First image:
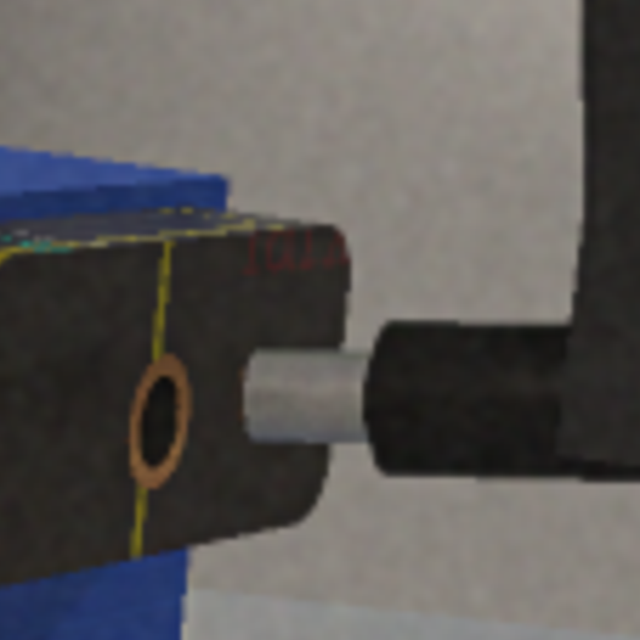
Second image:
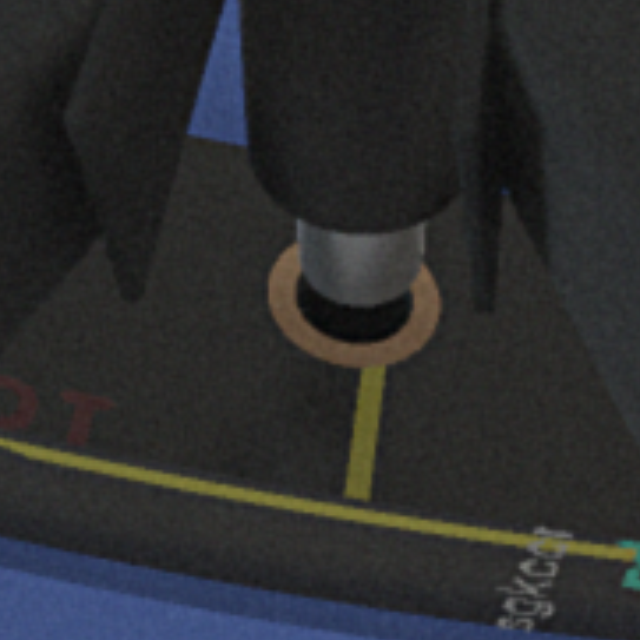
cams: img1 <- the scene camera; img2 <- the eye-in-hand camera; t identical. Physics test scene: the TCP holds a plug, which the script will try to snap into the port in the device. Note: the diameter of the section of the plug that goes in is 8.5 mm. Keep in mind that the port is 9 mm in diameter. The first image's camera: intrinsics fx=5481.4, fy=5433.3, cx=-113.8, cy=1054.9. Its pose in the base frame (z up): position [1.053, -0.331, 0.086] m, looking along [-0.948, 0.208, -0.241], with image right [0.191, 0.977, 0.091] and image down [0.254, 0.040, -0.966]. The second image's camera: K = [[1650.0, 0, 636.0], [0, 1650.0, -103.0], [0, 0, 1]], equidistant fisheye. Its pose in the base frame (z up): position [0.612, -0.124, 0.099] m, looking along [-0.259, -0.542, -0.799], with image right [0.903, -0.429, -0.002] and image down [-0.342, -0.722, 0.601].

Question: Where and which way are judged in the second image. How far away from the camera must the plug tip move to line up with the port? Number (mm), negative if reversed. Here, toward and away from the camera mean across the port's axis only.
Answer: +3.7
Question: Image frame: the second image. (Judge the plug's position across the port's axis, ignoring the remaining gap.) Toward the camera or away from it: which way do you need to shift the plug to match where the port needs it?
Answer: Away
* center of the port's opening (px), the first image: (159, 422)
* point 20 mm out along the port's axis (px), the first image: (352, 452)
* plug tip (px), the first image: (245, 395)
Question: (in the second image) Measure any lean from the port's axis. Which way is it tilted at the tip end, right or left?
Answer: right
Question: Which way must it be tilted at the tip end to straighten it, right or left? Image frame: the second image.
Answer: left
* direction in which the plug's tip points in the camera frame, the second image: [-0.14, 0.72, 0.68]
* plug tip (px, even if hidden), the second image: (360, 263)
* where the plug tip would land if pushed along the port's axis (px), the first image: (163, 382)
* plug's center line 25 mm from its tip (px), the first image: (503, 400)
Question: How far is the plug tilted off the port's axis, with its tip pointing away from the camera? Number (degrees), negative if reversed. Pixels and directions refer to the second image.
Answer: +7
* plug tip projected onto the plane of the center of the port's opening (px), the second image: (346, 335)
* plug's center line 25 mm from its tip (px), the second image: (365, 22)
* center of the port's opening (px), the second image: (354, 296)
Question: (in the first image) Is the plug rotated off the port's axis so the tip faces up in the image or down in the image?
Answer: down
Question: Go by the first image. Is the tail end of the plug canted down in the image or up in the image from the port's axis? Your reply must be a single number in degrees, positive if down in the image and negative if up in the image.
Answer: -7
